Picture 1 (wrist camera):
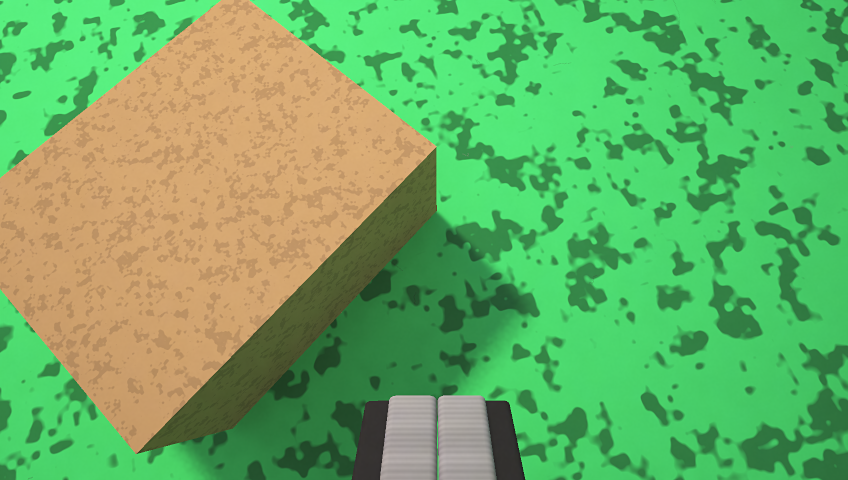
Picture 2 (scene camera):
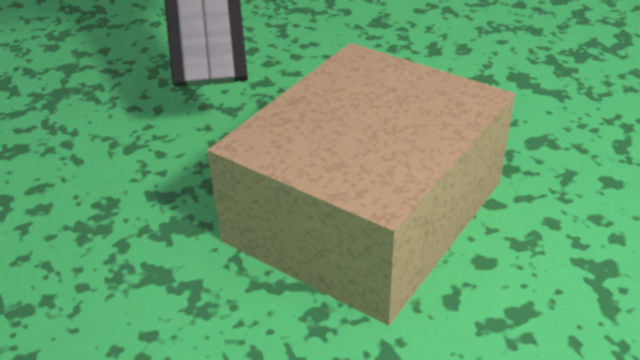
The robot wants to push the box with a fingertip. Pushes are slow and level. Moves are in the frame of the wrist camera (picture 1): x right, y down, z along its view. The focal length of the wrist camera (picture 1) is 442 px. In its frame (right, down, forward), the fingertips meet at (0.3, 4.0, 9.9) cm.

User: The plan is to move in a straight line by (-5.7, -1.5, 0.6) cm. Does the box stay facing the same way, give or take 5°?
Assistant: No

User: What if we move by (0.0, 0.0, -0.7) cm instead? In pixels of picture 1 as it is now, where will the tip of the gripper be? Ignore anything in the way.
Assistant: (438, 430)

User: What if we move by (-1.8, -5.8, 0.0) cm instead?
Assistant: (357, 158)

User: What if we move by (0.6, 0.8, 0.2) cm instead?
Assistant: (462, 449)

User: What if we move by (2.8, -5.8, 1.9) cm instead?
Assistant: (542, 172)

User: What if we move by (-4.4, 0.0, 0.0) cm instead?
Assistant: (240, 417)
